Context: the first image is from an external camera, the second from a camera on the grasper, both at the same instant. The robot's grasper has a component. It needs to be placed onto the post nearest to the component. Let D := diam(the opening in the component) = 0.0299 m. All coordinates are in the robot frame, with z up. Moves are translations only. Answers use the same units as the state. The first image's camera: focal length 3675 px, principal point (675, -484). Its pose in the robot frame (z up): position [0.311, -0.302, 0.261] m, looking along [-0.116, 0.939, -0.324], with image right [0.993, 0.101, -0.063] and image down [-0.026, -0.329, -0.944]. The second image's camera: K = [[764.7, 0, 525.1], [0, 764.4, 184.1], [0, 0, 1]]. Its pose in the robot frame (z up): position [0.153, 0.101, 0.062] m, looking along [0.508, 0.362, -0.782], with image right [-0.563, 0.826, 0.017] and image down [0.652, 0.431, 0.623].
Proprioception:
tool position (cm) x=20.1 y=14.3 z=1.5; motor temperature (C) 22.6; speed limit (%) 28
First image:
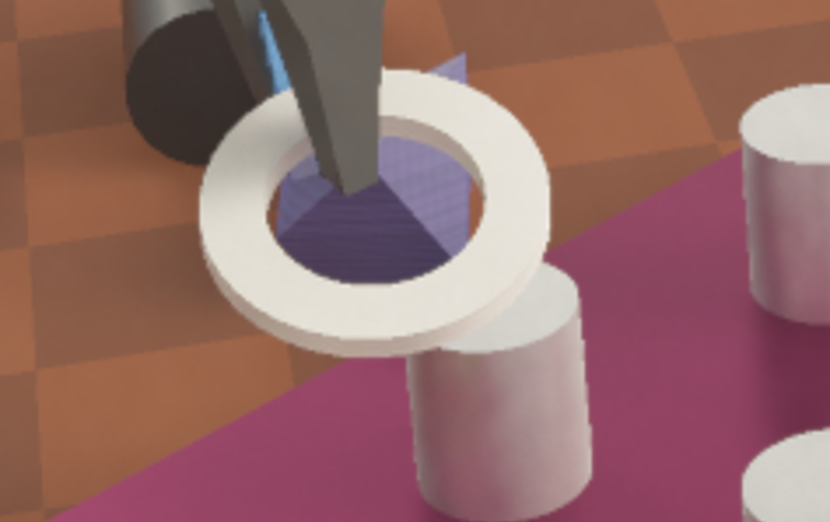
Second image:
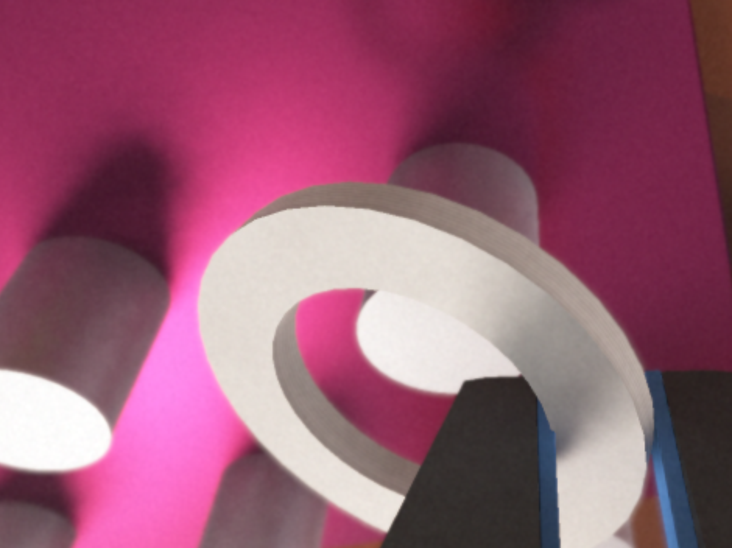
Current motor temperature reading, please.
22.6 C

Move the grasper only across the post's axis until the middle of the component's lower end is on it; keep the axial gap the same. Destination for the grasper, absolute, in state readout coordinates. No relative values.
x=21.4 y=15.2 z=1.5

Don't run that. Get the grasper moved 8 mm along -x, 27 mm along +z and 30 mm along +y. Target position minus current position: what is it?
x=-0.8 y=3.0 z=2.7
